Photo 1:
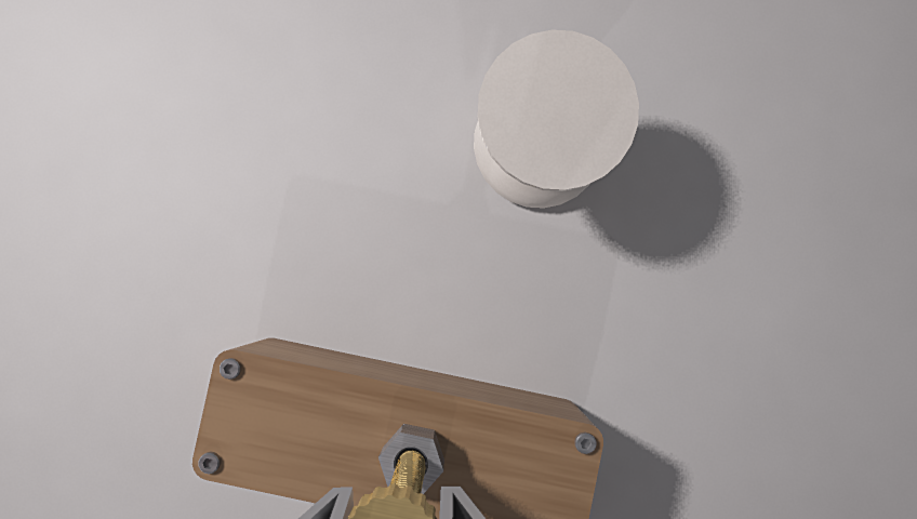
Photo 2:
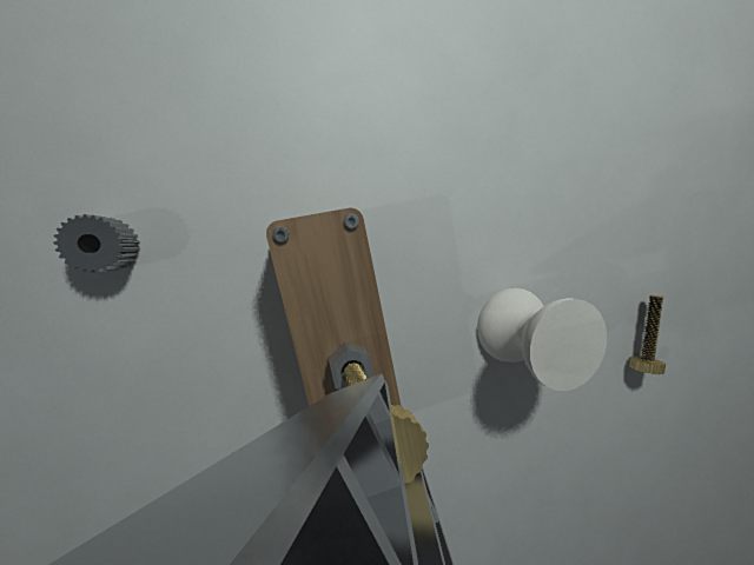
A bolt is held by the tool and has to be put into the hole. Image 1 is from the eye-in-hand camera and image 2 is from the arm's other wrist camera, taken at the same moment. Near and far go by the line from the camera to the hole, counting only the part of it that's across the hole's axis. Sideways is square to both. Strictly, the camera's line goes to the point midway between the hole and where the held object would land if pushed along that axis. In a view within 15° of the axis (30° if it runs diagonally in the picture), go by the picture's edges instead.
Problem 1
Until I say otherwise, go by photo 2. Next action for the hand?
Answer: It's lined up and straight, so push it straight in.
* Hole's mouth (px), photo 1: (410, 464)
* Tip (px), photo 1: (411, 464)
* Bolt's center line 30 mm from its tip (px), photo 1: (401, 503)
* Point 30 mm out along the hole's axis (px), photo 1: (400, 503)
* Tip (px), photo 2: (353, 372)
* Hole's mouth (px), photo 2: (352, 371)
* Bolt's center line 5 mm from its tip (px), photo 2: (355, 377)
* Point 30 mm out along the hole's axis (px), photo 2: (369, 408)
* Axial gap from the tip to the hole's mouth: 0.000 m
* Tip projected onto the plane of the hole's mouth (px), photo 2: (353, 372)
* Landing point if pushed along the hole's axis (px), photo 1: (411, 464)
